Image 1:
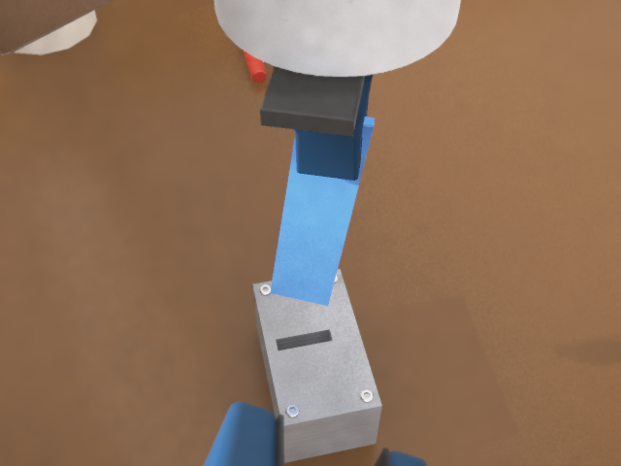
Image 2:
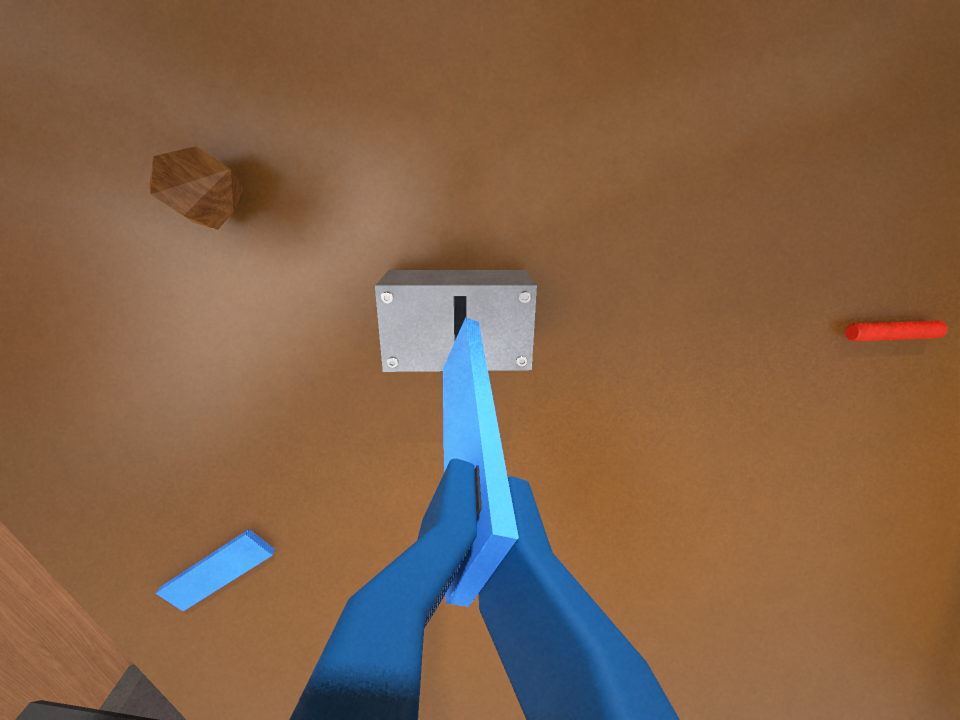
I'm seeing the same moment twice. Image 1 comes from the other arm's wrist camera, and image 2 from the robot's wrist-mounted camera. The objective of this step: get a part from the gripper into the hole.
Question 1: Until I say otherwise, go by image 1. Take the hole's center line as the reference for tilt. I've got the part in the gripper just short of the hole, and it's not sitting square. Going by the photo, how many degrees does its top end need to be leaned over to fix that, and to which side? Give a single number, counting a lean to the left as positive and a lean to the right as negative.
8°
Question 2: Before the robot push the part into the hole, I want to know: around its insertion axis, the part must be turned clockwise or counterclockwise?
Counterclockwise
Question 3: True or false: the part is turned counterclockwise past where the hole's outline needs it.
False
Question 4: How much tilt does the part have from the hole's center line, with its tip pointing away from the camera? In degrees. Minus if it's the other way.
-4
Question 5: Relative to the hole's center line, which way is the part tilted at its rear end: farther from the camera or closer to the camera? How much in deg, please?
Farther, 4 degrees
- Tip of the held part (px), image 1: (300, 295)
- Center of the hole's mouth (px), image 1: (304, 340)
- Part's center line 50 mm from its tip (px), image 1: (317, 211)
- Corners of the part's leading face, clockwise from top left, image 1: (272, 283), (329, 296), (328, 306), (270, 293)
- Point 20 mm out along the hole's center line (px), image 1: (303, 316)
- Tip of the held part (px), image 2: (460, 345)
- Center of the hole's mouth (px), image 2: (460, 322)
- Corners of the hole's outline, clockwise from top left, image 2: (453, 296), (466, 296), (466, 346), (454, 346)
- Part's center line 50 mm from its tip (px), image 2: (467, 427)
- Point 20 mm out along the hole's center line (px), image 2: (460, 335)
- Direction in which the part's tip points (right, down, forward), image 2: [-0.08, -0.52, 0.85]
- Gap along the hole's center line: 37 mm
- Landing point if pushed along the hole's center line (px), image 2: (460, 318)
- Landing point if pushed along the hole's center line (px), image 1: (300, 340)
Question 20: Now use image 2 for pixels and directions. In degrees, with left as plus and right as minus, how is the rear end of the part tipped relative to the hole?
-3°
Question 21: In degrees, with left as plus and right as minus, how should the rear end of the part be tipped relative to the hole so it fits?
+3°
